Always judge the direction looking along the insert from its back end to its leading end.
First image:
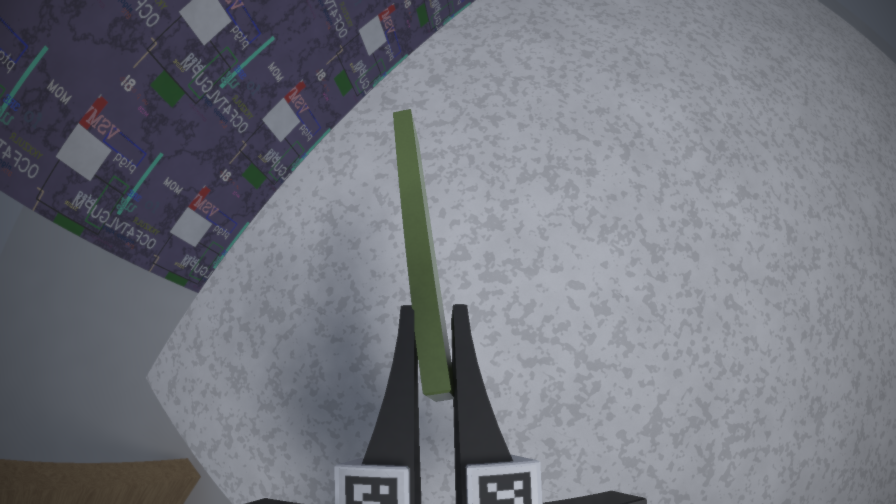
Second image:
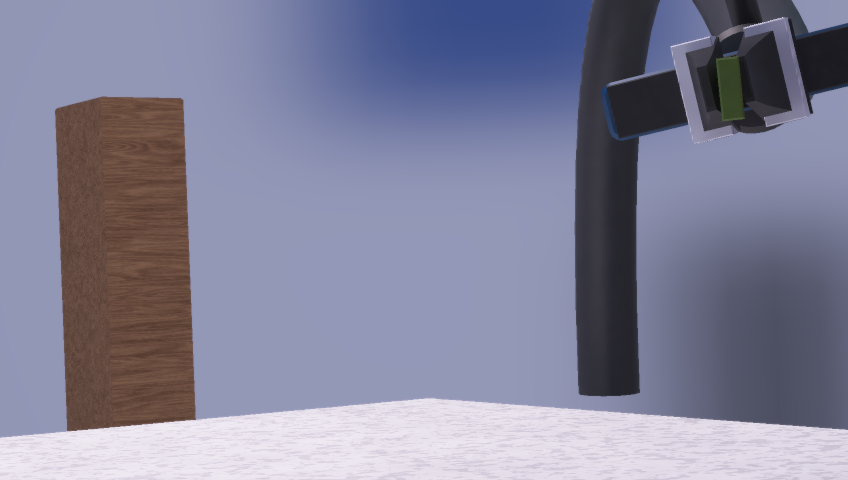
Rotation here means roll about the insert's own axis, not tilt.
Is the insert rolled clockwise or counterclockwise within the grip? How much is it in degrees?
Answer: Counterclockwise, 7°
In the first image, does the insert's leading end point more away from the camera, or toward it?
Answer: Away
